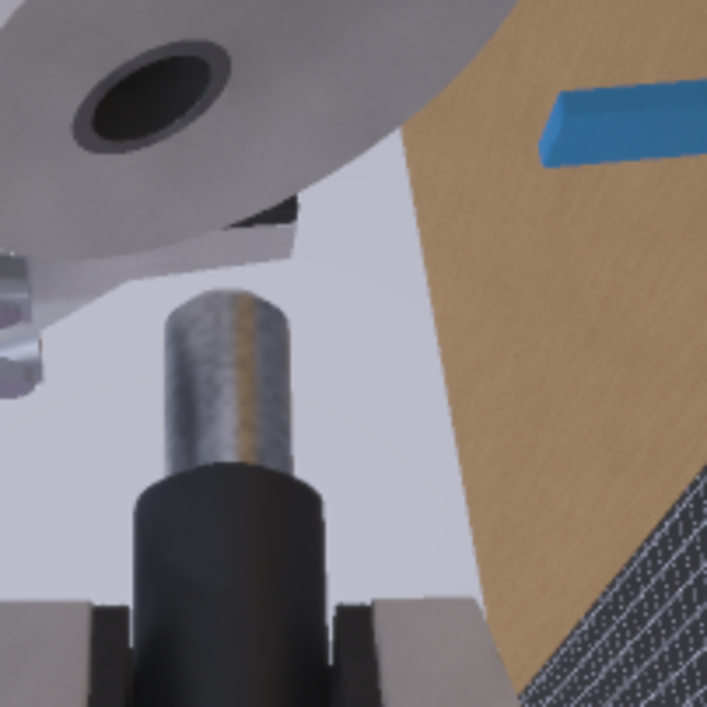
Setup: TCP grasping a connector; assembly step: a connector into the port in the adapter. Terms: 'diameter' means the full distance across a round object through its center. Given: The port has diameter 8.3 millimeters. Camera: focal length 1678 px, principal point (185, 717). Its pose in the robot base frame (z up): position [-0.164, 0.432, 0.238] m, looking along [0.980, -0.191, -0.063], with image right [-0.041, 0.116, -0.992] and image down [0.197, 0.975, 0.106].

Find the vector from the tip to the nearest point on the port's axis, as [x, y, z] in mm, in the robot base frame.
[-4.6, -0.1, -0.4]
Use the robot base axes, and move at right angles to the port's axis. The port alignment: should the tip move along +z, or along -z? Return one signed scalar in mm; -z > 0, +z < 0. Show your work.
Move right ≈ 1.6 mm, along [-0.25, -0.29, -0.92]
Move farther from the camera ≈ -4.3 mm, along [0.97, -0.08, -0.24]
z: 1.6 × -0.92 + -4.3 × -0.24 = -0.4 mm
So: 0.4
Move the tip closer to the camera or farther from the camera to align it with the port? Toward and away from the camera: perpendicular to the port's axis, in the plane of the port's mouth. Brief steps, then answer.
Tip at (226, 313), port at (151, 99)
Gap along the axis ≈ 13.1 mm
Pushed straight in, it lands at (143, 141)
Its miss has a component of 33.2 px farther from the camera
Scale that way ≈ 7.63 px/mm
Offset = 33.2 / 7.63 = 4.4 mm
So: closer
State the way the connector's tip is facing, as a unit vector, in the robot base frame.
[0.14, -0.98, -0.12]
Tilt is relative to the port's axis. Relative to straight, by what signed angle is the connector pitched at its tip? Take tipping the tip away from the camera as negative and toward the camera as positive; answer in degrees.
-15°
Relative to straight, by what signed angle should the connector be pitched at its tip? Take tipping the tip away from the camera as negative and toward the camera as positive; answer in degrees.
+15°
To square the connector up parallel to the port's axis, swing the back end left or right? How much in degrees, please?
right, 21°
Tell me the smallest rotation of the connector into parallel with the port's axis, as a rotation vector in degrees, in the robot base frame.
[-24, -2, -8]
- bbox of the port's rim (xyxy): [91, 54, 211, 141]
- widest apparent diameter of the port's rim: 133 px
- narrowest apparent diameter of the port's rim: 65 px
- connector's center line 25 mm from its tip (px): (231, 678)
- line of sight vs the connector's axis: 57°
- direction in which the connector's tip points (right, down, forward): [0.00, -0.94, 0.33]
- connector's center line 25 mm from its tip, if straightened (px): (393, 662)
